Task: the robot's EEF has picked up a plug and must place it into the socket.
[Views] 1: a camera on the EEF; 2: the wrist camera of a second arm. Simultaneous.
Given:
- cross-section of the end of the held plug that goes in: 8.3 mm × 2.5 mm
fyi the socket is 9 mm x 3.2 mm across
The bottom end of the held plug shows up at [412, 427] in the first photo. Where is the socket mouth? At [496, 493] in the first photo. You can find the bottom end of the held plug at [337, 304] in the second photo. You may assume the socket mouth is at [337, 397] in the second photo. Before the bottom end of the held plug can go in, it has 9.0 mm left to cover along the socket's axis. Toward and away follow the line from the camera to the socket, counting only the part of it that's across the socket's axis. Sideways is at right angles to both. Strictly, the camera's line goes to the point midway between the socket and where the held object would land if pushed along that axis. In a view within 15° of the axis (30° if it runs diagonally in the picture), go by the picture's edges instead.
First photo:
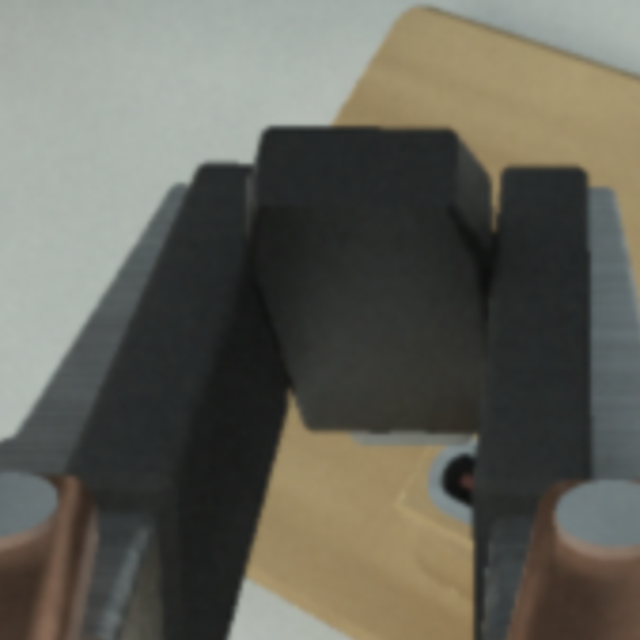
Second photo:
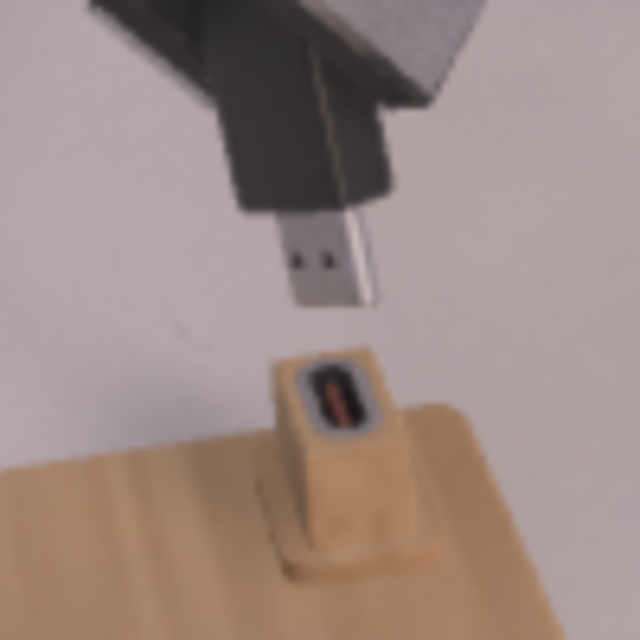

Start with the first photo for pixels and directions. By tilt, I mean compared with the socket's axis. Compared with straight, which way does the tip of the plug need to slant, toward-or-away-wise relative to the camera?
Toward the camera
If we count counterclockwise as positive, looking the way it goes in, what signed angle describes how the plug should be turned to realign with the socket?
-29.2°
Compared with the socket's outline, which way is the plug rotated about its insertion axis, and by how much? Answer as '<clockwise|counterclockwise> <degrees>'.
counterclockwise 29.2
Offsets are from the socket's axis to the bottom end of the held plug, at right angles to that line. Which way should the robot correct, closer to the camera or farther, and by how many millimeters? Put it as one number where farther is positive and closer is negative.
-2 mm
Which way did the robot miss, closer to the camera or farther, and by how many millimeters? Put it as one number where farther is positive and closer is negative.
+2 mm
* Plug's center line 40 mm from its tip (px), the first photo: [358, 173]
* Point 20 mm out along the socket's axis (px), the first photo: [370, 372]
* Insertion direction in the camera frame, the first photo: [0.36, 0.59, 0.72]
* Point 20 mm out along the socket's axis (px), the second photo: [320, 143]
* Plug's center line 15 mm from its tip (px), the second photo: [291, 88]
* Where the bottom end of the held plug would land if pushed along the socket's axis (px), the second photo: [345, 416]
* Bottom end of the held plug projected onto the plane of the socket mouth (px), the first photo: [466, 479]
